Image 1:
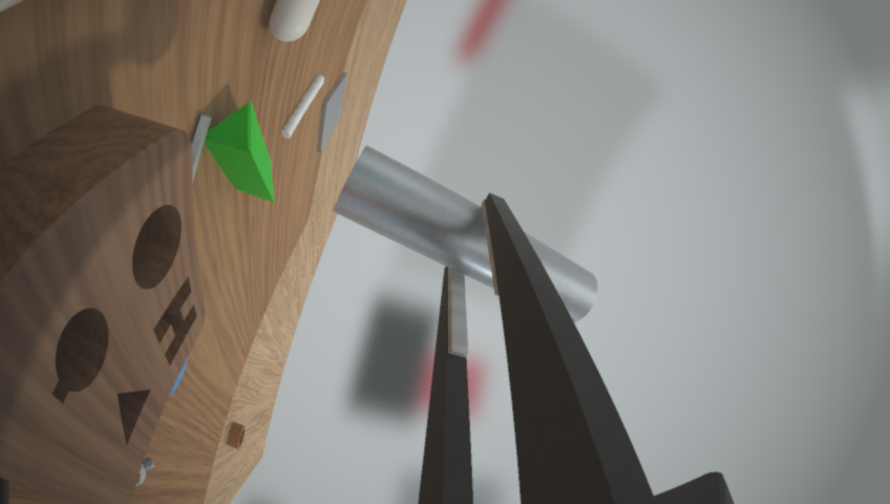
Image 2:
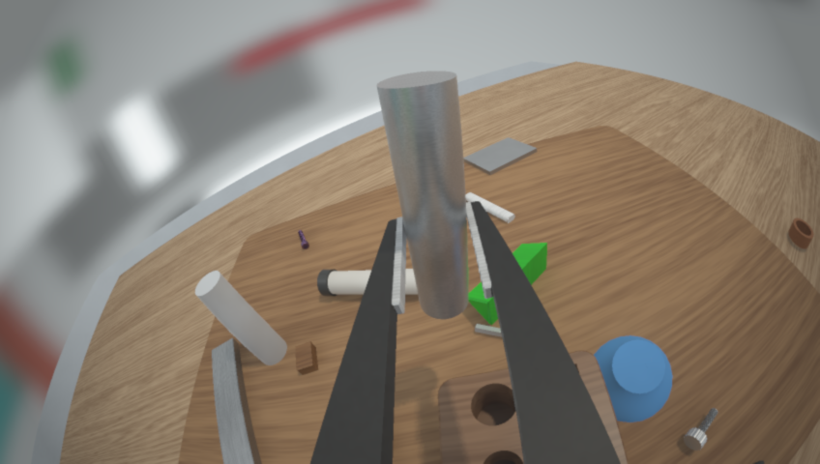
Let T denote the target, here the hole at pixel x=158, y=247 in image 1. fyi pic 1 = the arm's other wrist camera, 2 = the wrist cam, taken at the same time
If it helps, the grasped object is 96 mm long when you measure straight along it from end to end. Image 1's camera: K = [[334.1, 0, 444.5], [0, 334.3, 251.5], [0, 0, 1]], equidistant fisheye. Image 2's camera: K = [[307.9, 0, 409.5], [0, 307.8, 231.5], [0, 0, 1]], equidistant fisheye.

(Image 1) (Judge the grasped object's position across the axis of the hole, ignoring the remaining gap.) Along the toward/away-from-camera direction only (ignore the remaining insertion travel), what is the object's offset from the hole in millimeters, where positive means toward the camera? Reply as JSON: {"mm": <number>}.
{"mm": -20}
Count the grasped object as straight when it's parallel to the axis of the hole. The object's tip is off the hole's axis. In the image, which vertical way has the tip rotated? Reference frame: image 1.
Up
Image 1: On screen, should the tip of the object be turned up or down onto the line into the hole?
down
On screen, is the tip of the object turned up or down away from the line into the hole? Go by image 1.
up
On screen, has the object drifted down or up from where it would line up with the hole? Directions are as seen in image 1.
Up
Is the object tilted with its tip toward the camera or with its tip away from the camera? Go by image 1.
It's tilted 4.2° with its tip toward the camera.
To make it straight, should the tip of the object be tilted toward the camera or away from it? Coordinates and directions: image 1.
The tip should be tilted 4.2° away from the camera.
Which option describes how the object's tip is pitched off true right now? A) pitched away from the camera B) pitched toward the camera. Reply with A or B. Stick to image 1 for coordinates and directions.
B
